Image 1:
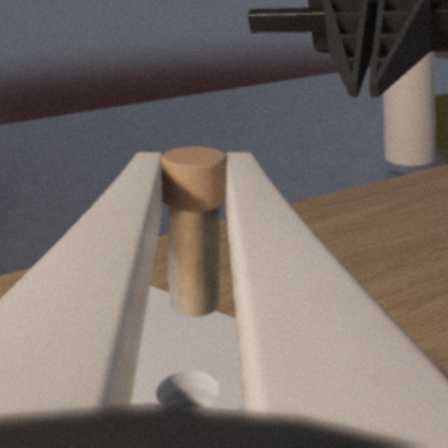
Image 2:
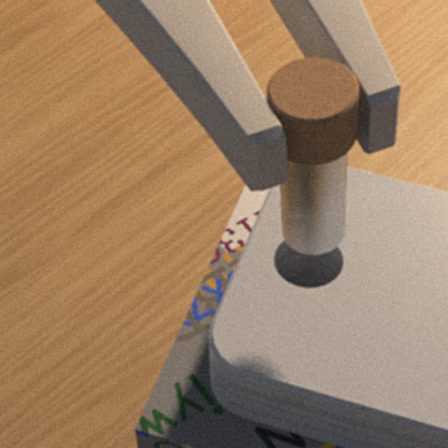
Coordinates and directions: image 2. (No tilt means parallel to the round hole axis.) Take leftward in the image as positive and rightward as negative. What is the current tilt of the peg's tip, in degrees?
-4°
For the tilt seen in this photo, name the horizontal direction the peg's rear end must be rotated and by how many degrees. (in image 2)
Right, 4°
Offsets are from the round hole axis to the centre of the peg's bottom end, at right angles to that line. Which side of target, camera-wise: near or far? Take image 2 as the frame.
Near.
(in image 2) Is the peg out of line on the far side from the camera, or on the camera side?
On the camera side, 7.5 mm.
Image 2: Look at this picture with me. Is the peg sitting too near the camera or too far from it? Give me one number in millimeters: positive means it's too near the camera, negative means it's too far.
+7.5 mm
